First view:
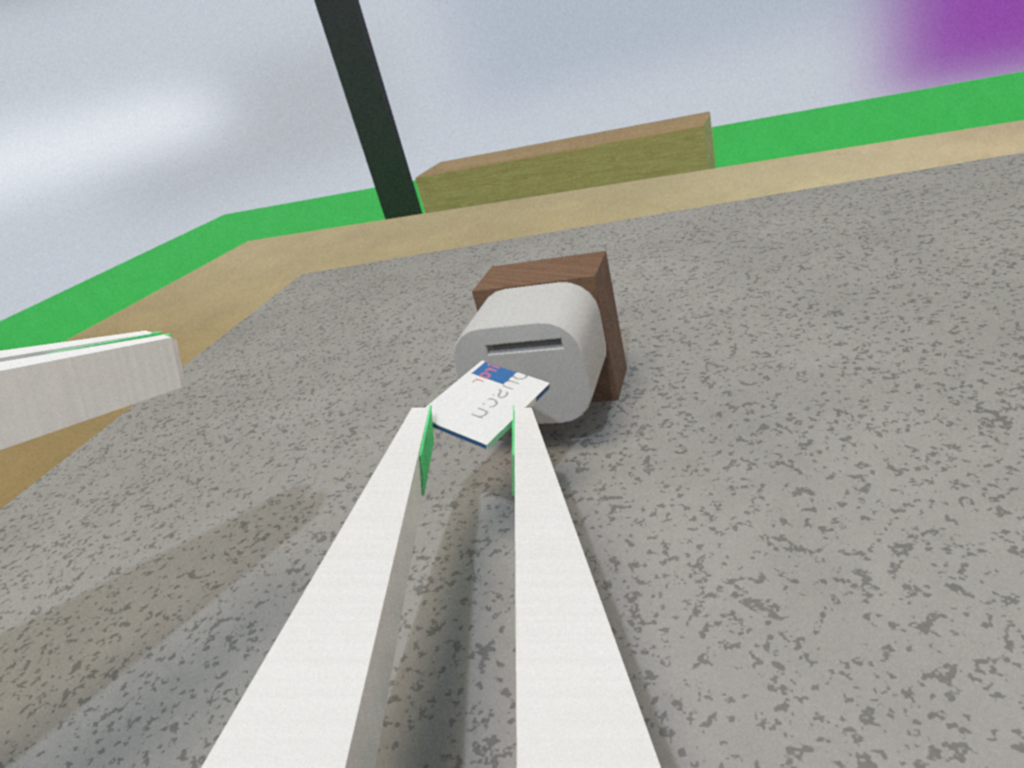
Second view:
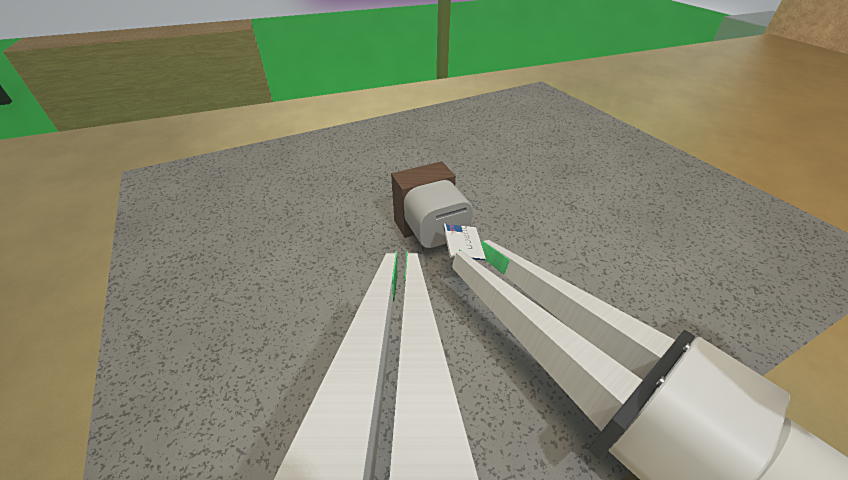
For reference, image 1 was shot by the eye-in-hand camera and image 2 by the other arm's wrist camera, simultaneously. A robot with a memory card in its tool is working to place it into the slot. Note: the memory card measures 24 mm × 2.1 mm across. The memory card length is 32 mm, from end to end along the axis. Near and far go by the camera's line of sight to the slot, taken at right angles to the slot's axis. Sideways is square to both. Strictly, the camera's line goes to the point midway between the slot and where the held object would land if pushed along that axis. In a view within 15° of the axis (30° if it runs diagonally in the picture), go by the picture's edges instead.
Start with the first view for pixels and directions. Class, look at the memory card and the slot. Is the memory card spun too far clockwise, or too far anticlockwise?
clockwise

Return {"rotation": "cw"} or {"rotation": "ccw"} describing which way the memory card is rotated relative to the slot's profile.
{"rotation": "cw"}

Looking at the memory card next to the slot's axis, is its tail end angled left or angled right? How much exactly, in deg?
14° left

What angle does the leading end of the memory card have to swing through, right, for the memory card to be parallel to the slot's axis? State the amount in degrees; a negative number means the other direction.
-14

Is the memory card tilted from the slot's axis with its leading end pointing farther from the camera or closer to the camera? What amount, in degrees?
11° closer

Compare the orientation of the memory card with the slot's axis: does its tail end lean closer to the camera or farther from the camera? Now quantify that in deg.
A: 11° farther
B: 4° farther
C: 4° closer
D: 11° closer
A

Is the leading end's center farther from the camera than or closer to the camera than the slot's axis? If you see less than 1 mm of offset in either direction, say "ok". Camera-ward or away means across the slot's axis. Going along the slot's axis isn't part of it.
farther
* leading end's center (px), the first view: (515,374)
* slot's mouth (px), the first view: (523,346)
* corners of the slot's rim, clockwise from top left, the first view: (485,346), (560,338), (562,347), (488,354)
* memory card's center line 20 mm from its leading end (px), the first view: (476,409)
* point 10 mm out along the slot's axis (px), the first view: (515,362)
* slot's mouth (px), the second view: (451,213)
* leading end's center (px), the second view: (459,226)
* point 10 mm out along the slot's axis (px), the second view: (458,221)
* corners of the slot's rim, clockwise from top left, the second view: (436,216), (466,207), (466,210), (436,219)
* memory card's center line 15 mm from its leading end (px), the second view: (463,240)
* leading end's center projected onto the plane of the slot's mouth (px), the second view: (451,216)
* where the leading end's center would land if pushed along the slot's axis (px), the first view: (525,354)
